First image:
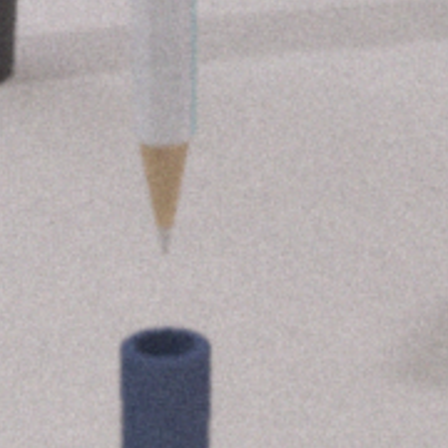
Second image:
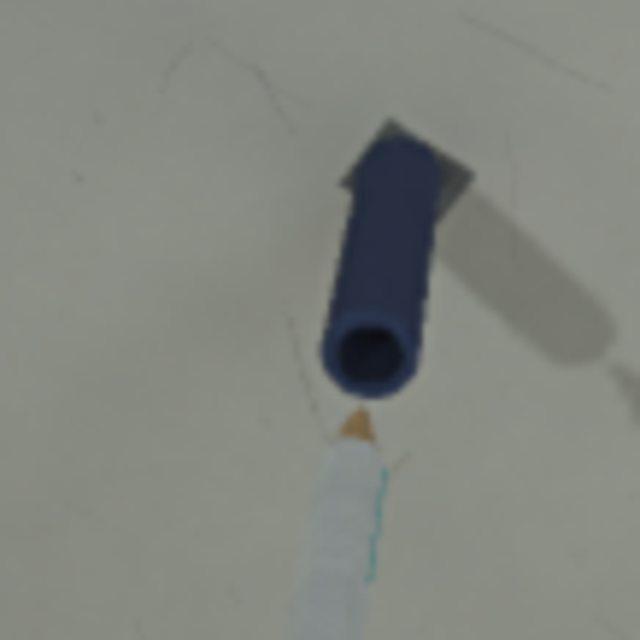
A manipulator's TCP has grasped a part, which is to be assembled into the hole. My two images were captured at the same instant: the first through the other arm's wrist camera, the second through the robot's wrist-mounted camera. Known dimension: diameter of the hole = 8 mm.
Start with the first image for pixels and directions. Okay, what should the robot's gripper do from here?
It's lined up and straight, so slide it straight in.
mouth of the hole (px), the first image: [165, 344]
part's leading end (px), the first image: [165, 253]
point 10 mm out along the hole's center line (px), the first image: [164, 271]
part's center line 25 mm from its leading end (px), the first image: [163, 56]
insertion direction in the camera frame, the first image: [0.08, 0.86, 0.50]
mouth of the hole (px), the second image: [369, 355]
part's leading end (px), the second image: [362, 402]
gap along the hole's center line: 12.5 mm
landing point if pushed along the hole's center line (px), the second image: [369, 356]
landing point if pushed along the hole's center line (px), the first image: [165, 344]

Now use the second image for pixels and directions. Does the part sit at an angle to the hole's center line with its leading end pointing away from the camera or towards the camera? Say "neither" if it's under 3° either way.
neither
